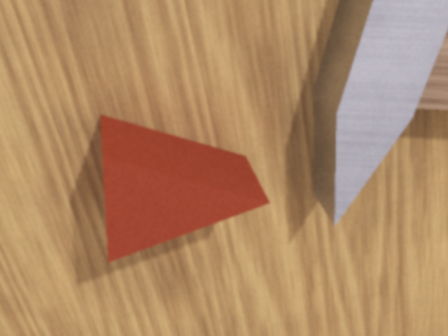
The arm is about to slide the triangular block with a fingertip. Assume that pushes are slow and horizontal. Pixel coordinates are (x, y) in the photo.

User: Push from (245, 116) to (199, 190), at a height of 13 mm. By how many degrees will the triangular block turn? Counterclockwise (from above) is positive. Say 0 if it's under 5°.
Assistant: -31
